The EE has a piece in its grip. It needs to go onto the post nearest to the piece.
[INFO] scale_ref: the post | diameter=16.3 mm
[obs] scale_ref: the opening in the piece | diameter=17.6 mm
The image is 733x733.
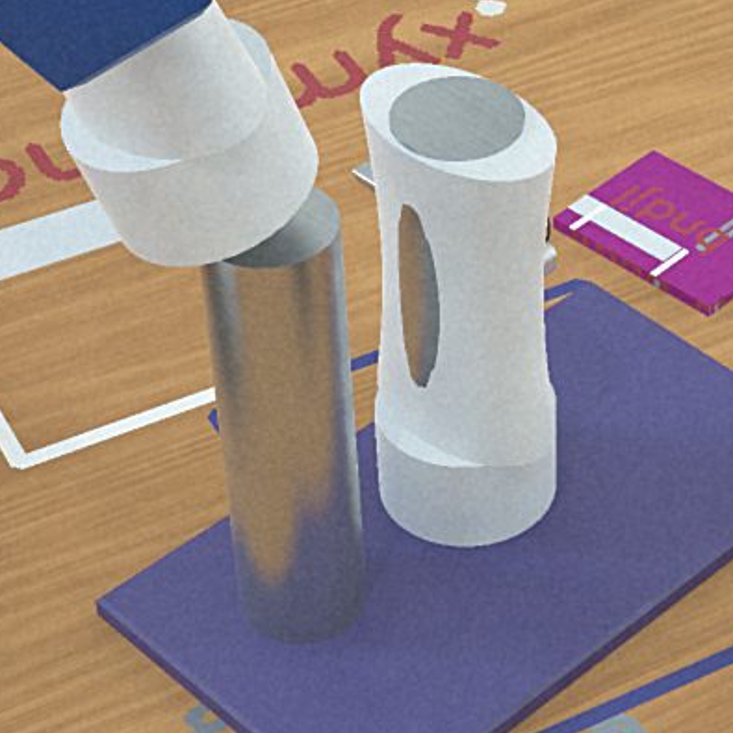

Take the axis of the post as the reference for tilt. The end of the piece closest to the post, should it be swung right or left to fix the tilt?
It should be swung left.
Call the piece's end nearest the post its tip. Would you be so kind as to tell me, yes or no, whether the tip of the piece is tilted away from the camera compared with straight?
Yes
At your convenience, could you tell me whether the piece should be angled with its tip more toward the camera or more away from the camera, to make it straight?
Toward
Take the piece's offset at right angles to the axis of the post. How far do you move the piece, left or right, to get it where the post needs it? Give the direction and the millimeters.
5.2 mm right
